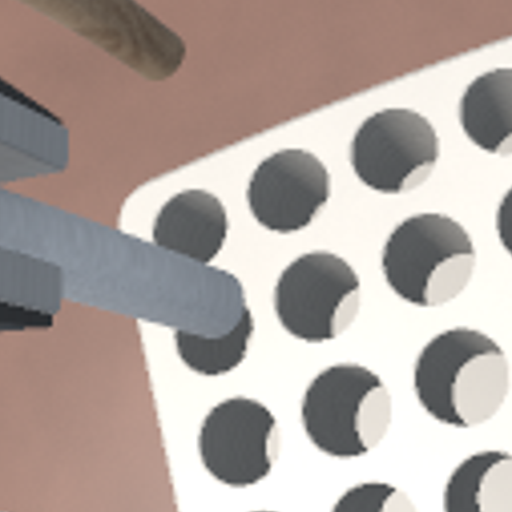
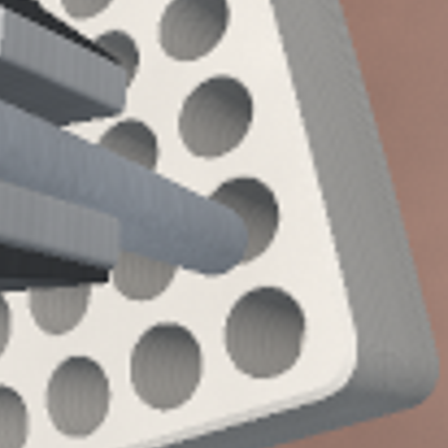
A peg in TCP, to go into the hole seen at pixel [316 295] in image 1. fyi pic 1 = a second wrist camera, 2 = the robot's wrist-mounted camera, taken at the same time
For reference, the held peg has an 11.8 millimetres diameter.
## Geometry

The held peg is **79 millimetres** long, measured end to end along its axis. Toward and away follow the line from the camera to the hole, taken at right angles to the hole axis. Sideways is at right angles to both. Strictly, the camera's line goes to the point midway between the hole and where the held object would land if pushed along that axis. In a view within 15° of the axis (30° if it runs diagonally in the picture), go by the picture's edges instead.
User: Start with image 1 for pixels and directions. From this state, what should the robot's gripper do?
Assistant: Swing the peg's back end 8° towards the camera, pivoting on its tip. Shift the peg 8 mm up in the image and 14 mm towards the camera. Then push it straight in.
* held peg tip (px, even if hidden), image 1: (220, 306)
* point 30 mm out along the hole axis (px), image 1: (239, 256)
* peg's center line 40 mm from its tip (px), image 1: (58, 253)
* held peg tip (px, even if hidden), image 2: (218, 242)
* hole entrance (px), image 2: (142, 258)
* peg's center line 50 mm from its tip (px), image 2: (56, 179)
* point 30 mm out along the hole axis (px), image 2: (29, 228)
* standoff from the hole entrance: 2 mm
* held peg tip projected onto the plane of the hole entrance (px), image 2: (224, 244)
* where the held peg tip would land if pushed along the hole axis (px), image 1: (226, 308)
